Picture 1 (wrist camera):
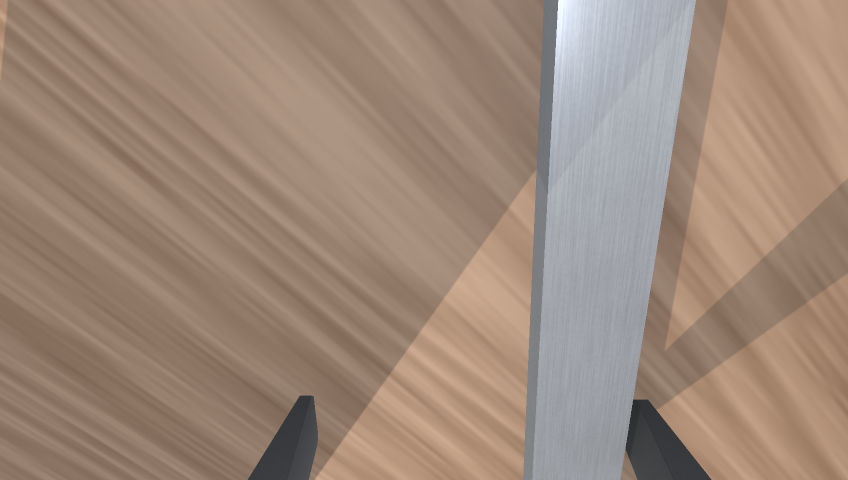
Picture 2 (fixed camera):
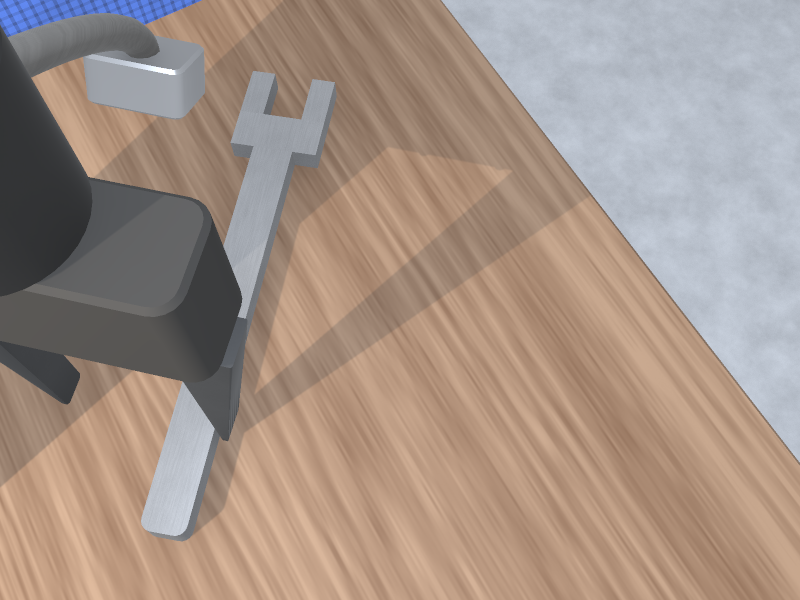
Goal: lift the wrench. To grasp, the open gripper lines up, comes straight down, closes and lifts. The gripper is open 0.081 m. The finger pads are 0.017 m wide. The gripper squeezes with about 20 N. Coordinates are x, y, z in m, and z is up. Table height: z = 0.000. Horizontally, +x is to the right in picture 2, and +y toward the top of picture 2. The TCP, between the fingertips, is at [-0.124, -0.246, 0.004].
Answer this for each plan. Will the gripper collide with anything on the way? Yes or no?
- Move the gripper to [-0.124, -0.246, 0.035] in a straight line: No
